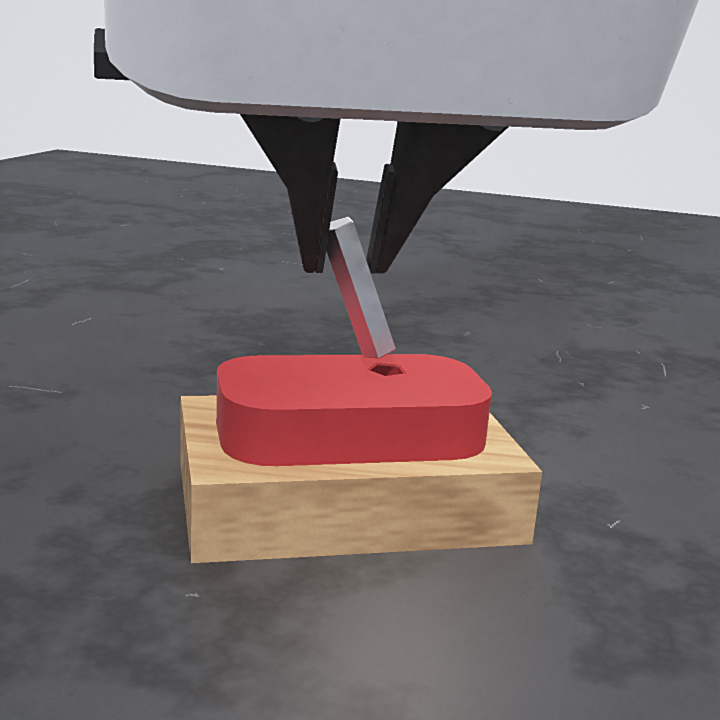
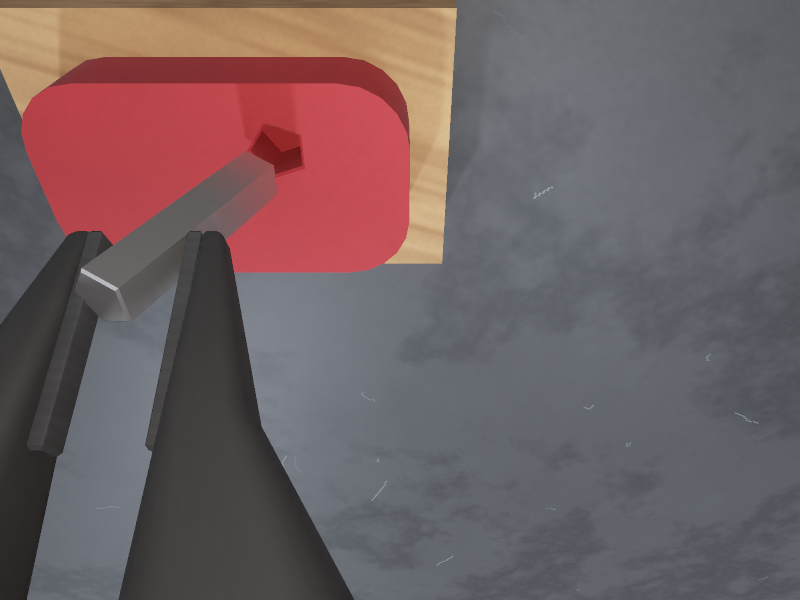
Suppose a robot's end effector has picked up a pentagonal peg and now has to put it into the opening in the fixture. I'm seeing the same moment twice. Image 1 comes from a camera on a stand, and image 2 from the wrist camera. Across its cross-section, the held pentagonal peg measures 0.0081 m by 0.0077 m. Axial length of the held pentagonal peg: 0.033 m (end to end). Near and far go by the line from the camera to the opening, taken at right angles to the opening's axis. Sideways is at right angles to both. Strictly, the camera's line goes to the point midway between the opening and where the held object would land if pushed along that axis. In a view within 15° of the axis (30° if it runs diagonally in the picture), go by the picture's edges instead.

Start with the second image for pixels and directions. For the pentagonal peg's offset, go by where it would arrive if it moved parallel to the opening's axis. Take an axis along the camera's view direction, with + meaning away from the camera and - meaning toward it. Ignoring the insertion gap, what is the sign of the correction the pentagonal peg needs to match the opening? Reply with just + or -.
-

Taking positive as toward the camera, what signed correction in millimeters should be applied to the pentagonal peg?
+2.5 mm

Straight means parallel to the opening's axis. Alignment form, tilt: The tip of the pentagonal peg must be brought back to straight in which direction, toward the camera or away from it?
The tip must be brought back 11.0° away from the camera.

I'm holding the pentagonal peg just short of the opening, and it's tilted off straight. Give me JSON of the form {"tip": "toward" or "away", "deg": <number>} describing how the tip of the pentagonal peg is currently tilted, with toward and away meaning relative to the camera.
{"tip": "toward", "deg": 11.0}

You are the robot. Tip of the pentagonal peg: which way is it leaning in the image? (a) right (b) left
a

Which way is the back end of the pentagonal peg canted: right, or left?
It's canted left.

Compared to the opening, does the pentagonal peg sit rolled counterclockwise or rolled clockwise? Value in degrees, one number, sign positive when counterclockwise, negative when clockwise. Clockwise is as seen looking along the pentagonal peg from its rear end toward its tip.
0.0

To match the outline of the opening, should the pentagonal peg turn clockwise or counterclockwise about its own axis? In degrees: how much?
0.0 deg
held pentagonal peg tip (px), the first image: [380, 351]
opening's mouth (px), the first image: [386, 369]
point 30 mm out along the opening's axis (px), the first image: [396, 248]
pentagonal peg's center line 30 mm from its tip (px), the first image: [341, 236]
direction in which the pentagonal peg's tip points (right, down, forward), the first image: [0.31, 0.87, 0.39]
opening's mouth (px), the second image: [277, 151]
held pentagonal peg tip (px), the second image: [258, 175]
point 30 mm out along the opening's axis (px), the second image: [236, 257]
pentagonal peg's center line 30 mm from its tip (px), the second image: [120, 284]
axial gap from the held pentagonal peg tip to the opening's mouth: 5.1 mm
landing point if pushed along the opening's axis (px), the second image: [264, 160]
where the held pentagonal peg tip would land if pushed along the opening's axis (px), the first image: [378, 371]

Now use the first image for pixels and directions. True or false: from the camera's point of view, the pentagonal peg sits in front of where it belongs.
True

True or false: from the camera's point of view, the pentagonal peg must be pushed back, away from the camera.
True
